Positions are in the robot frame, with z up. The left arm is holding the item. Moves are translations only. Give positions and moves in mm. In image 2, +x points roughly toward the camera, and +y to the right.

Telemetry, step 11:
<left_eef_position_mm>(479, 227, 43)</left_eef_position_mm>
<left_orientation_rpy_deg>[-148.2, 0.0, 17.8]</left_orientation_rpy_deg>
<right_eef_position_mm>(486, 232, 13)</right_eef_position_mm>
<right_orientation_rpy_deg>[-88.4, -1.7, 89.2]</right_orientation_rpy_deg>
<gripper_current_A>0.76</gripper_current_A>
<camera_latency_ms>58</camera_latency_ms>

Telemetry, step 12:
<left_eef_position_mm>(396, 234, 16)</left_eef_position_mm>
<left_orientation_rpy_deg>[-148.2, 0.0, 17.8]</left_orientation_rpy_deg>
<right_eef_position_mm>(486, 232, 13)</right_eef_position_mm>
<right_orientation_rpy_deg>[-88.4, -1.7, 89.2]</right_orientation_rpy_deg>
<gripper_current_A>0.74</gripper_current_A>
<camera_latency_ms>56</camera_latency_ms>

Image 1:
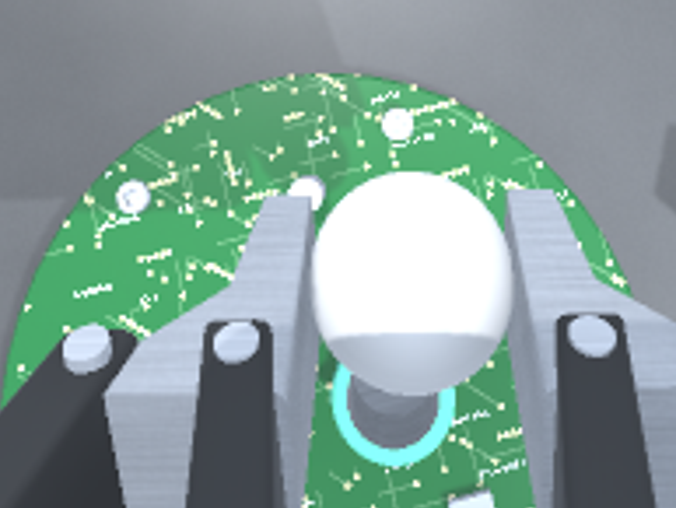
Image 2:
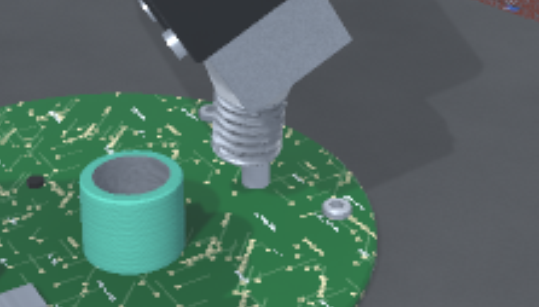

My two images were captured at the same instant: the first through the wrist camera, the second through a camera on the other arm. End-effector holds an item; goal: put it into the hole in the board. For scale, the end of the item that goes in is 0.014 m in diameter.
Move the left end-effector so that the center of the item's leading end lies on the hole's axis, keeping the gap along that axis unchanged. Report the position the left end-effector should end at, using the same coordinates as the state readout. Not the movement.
(404, 212, 16)

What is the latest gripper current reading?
0.74 A
